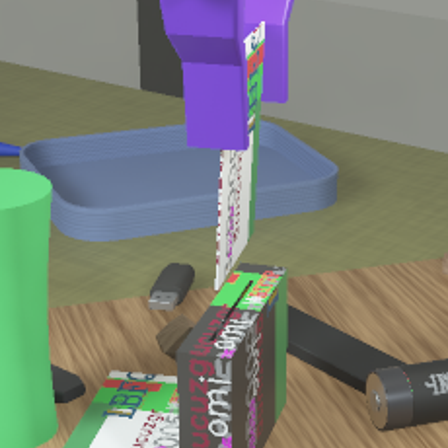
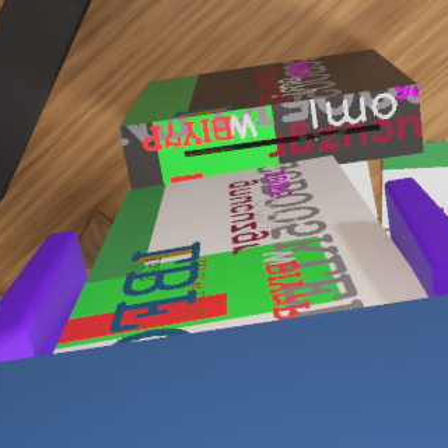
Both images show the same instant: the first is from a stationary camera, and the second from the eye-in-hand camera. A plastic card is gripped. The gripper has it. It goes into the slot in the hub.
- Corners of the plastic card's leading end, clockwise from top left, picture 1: [250, 233], [253, 233], [218, 289], [216, 289]
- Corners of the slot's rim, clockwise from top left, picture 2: [186, 151], [377, 123], [378, 130], [187, 157]
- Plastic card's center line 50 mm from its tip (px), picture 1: [241, 137]
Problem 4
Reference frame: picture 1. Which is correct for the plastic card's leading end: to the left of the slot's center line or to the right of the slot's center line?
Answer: Right
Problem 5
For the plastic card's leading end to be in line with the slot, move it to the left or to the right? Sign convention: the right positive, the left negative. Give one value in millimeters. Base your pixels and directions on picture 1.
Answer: -1
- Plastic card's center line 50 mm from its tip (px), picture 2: [234, 244]
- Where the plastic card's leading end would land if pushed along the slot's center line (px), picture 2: [230, 158]
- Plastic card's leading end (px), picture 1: [235, 260]
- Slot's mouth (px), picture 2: [281, 140]
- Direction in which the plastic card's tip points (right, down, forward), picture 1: [-0.10, 0.86, 0.50]
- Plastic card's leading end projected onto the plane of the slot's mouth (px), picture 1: [235, 292]
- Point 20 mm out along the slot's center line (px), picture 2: [286, 163]
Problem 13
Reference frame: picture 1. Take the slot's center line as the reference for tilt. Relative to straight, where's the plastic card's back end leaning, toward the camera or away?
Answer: It's leaning toward the camera.
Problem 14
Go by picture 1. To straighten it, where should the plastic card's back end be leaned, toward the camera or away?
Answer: It should be leaned away from the camera.
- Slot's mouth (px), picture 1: [232, 309]
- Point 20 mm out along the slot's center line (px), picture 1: [232, 260]
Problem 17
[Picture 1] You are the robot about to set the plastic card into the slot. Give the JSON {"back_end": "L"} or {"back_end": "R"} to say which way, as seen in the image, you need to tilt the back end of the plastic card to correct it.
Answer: {"back_end": "L"}
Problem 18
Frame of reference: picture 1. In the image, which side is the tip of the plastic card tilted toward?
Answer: Left
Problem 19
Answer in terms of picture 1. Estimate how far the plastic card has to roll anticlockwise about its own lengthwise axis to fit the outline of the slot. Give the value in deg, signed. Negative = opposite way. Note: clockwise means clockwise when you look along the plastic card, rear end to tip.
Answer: -1.2
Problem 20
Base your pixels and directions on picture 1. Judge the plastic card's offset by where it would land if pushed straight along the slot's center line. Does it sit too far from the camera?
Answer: Yes.
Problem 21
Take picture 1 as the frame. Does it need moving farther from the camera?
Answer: No.
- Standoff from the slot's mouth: 14 mm
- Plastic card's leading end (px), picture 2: [230, 174]
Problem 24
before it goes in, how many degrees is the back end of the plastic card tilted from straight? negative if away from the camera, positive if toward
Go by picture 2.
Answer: +3.8°
